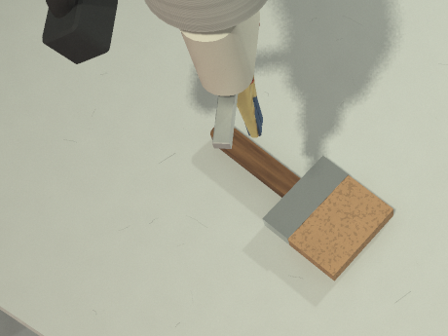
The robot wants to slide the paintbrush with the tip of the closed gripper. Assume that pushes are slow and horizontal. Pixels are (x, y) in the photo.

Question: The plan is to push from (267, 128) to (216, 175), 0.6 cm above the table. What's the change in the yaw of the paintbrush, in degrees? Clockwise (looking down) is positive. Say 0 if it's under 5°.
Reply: -27
